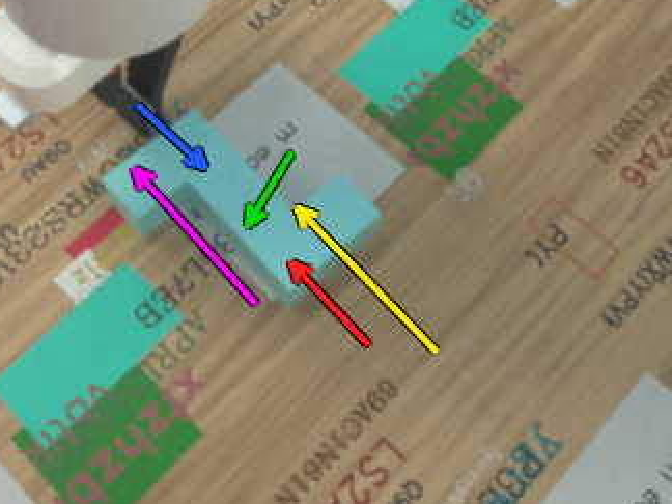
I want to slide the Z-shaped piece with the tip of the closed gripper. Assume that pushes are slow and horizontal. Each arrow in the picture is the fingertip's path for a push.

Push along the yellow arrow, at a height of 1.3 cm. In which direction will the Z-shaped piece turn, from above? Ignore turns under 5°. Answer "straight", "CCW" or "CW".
CCW
